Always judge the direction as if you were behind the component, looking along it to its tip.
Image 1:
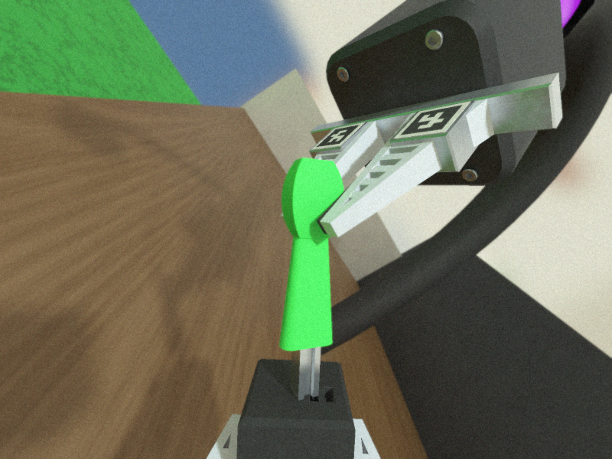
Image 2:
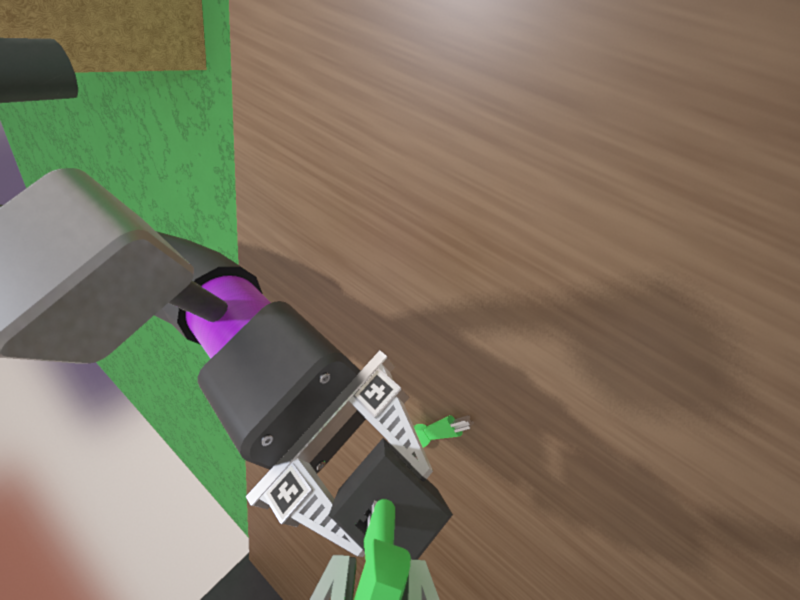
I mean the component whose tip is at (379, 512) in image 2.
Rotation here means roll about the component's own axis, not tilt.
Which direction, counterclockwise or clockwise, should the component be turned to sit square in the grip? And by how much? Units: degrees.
Counterclockwise, 15 deg
